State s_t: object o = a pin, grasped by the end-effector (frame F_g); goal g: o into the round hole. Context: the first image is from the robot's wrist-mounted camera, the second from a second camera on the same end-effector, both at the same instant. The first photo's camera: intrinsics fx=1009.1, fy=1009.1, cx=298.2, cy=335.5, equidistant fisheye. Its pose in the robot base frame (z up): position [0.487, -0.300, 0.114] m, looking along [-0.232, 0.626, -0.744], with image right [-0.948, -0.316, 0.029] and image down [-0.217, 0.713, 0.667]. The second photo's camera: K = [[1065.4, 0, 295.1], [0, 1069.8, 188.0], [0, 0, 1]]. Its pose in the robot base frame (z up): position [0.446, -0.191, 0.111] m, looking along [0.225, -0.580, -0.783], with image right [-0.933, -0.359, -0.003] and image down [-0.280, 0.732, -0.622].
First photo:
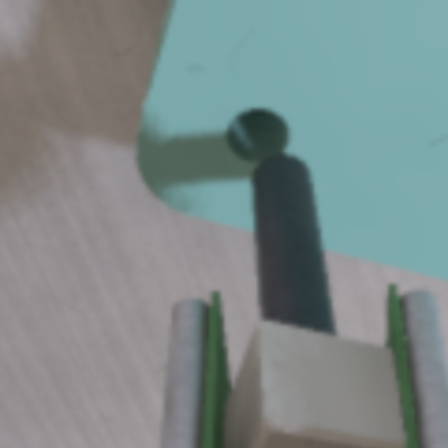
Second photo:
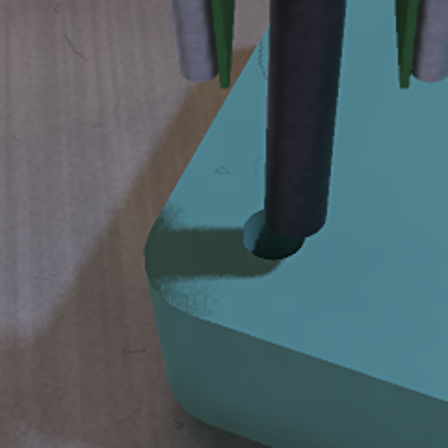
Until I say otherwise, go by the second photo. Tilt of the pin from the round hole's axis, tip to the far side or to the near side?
near side
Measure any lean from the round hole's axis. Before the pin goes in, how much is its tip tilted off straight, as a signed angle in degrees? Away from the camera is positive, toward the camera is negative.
-3.7°
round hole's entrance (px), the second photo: (273, 233)
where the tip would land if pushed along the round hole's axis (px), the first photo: (280, 150)
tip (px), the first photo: (281, 180)
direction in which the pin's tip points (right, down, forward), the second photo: [-0.04, 0.67, 0.74]
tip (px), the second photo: (295, 214)
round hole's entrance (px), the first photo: (258, 135)
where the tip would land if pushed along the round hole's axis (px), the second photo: (295, 248)
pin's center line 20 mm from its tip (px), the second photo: (304, 55)
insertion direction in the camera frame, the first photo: [-0.03, -0.67, 0.74]
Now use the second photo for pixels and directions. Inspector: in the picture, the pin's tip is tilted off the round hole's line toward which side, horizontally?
Left
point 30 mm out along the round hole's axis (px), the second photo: (267, 11)
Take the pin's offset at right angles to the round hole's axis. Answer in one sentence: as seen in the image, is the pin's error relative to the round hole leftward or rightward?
Its error is rightward.
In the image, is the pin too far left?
No
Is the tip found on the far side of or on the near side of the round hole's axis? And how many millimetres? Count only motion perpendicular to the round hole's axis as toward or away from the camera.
near side, 2.0 mm
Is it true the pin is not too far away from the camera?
Yes
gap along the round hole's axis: 5.8 mm
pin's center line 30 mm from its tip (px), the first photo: (303, 375)
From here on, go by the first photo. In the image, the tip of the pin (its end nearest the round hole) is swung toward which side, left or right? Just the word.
left
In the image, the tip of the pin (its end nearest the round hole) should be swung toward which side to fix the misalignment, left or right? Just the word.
right
